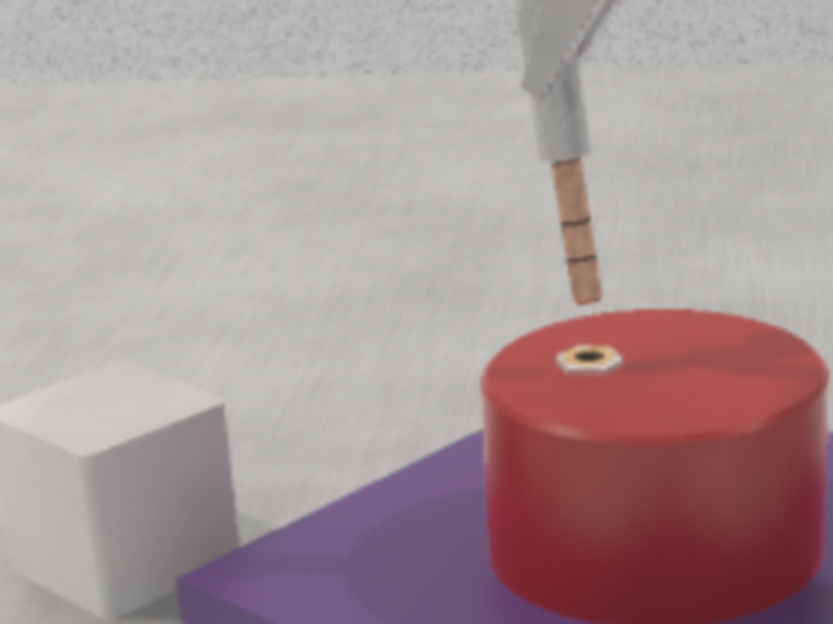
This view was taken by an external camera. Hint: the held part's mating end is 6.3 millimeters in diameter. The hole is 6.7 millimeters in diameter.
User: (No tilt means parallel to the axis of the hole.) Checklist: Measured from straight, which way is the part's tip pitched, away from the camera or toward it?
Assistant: The tip is pitched 11° toward the camera.
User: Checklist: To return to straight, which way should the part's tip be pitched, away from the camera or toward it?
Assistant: The tip should be pitched 11° away from the camera.
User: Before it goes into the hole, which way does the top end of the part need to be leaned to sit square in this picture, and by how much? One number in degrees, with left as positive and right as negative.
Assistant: -7°
